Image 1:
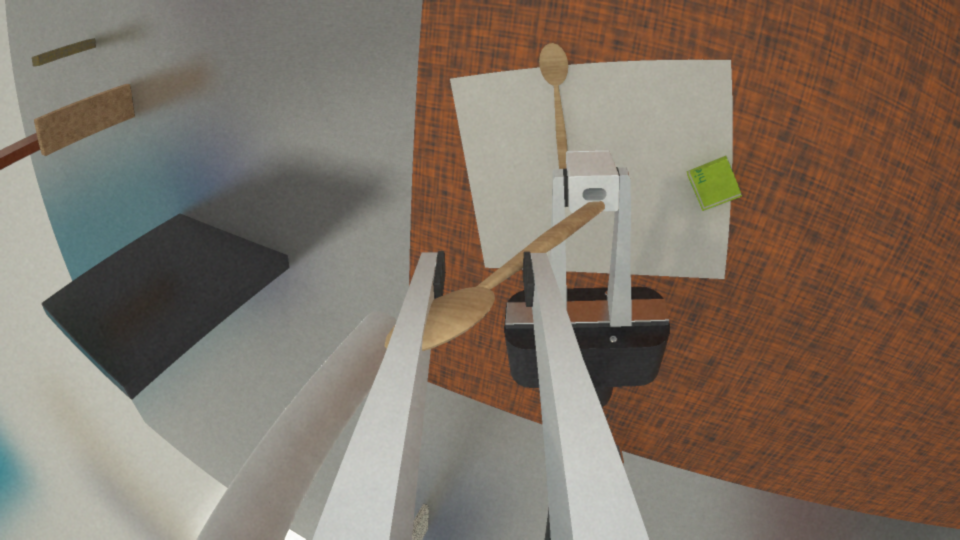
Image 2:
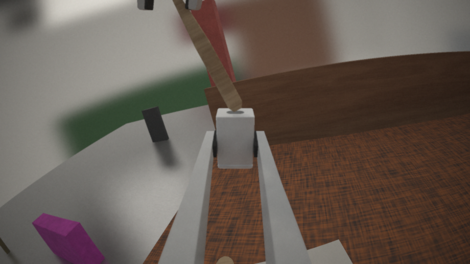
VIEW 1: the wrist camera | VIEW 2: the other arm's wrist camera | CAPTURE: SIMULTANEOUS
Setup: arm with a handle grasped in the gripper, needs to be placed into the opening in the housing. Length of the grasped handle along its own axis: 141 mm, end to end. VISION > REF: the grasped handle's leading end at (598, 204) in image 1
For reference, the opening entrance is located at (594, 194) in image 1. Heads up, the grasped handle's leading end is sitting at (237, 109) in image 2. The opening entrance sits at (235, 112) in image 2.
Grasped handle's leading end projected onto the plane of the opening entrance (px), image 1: (598, 201)
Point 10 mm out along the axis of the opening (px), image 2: (235, 98)
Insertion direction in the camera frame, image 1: [0.14, -0.57, 0.81]
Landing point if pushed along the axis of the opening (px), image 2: (237, 114)
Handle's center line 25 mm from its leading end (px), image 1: (577, 219)
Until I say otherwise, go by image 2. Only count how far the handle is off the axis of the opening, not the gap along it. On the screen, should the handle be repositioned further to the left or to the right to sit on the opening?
It should be repositioned further to the left.
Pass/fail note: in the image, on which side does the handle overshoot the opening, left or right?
Right
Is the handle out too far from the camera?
No
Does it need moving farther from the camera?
Yes.
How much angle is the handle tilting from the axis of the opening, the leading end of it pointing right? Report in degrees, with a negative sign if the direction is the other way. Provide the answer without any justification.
28
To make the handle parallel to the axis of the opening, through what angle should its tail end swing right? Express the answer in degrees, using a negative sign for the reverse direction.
28
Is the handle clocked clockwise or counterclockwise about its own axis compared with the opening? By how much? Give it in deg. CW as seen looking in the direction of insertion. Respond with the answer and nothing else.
13° counterclockwise
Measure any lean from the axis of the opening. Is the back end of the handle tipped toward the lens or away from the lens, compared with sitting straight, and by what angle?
Away from the lens, 8°
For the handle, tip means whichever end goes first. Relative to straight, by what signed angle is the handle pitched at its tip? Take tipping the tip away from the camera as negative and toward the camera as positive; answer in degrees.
+8°
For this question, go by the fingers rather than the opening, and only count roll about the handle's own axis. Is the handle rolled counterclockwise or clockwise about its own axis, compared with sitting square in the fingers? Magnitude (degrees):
18° counterclockwise
